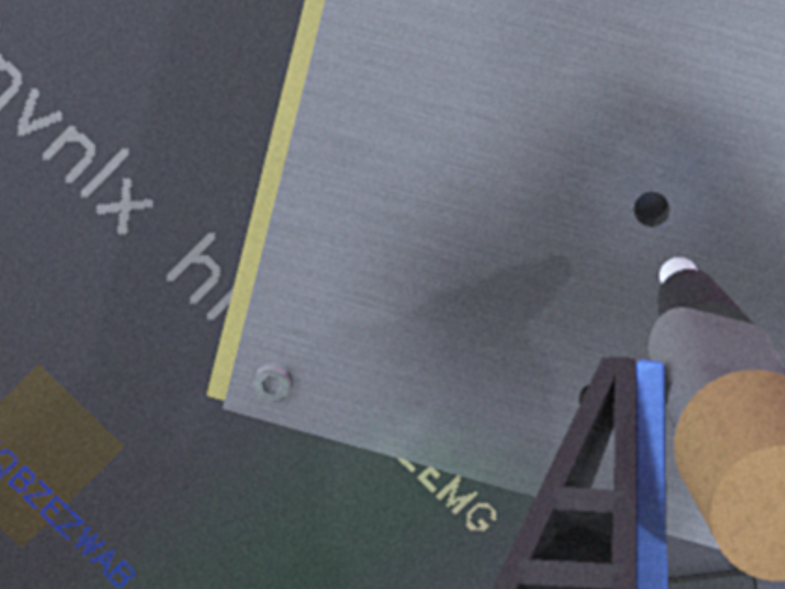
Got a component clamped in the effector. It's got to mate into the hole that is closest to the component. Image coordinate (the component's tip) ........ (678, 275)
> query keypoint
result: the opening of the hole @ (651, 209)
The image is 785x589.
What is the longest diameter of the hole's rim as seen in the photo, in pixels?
37
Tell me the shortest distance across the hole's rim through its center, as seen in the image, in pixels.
35
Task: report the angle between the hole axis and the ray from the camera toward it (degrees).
16
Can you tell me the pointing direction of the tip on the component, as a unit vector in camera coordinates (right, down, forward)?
[0.00, -0.13, 0.99]
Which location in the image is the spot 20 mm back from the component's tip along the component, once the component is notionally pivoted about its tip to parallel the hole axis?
(695, 344)
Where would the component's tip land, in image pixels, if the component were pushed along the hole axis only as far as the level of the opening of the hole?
(663, 214)
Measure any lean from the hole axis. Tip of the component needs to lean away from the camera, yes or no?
Yes
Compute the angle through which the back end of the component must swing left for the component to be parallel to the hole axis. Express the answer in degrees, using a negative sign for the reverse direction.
4
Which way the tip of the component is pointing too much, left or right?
It points too much to the left.
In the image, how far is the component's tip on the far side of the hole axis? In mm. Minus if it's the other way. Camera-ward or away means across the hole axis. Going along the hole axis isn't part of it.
1.0
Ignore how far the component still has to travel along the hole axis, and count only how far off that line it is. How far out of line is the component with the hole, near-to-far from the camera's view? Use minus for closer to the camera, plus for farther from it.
+1.0 mm
